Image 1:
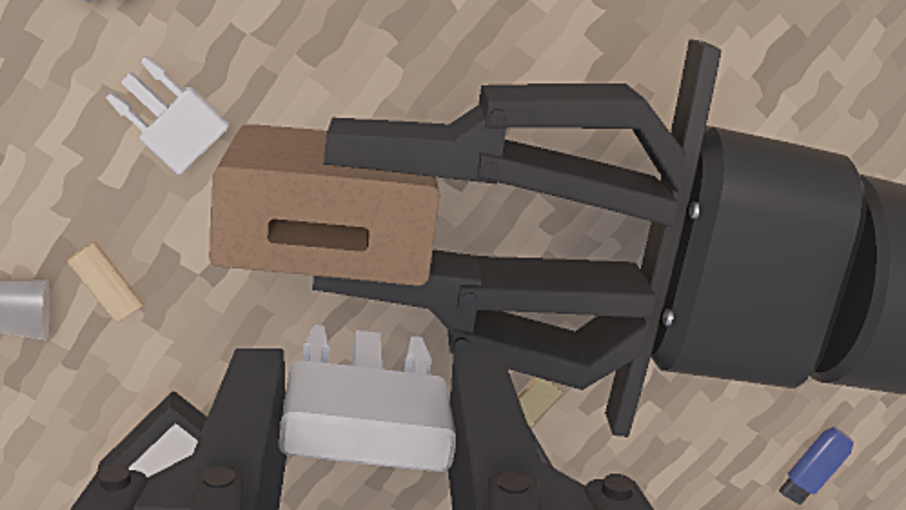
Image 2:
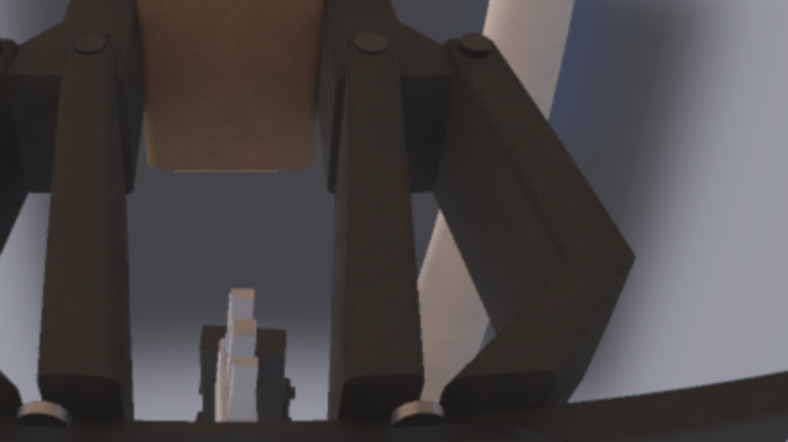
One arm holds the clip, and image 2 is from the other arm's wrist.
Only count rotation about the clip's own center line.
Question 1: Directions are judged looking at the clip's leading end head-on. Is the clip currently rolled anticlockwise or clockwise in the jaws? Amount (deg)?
anticlockwise, 6 degrees
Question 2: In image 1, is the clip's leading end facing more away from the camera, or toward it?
away
